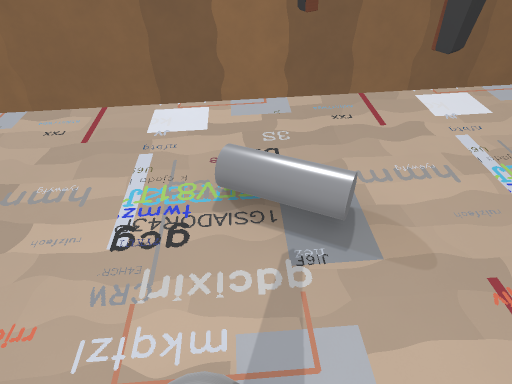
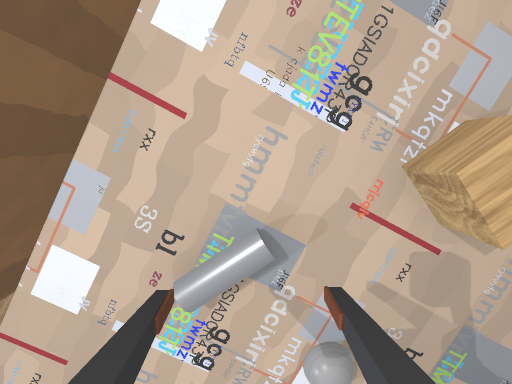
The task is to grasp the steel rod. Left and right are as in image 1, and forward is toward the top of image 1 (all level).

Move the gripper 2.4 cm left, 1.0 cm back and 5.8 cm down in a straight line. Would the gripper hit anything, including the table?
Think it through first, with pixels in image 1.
Path of the gripper's tip: (364, 26) to (305, 148)
Height above the table: 10.4 cm to 4.5 cm
Nothing is in the way.
Answer: No
